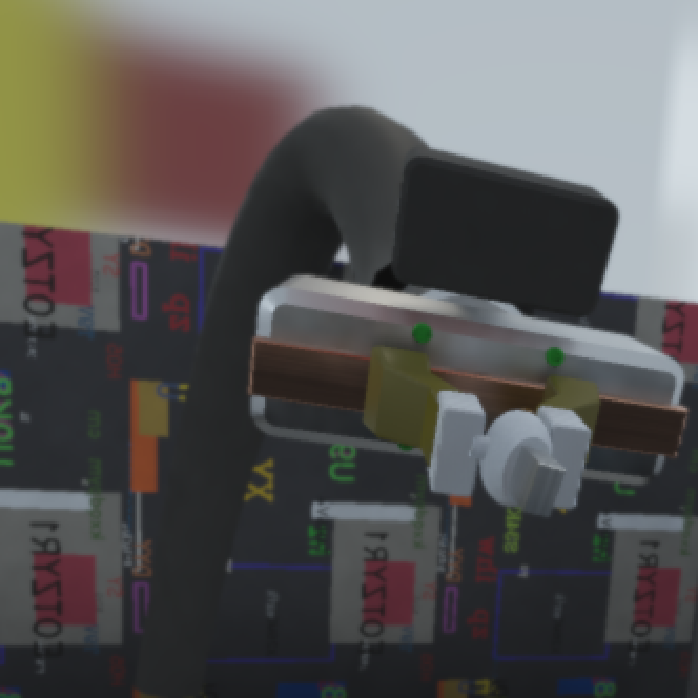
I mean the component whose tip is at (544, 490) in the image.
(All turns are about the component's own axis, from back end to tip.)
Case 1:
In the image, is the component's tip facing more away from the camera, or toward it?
Toward
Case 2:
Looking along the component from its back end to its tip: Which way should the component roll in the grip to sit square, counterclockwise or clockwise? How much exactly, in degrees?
9 degrees clockwise
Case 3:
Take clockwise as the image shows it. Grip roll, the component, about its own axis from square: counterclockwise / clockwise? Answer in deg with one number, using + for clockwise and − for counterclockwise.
9
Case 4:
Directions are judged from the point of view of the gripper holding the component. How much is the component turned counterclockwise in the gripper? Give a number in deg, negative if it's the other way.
9
